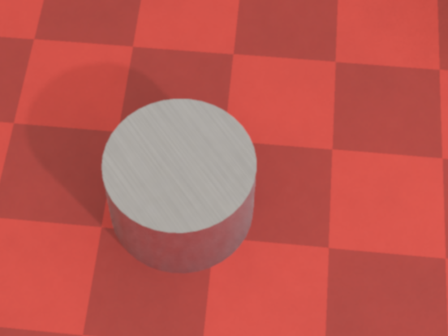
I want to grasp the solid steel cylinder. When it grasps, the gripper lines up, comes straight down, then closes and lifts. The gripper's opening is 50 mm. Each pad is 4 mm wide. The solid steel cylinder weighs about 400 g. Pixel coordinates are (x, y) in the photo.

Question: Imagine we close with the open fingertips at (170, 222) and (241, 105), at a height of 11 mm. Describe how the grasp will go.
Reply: A finger hits the solid steel cylinder on the way in.
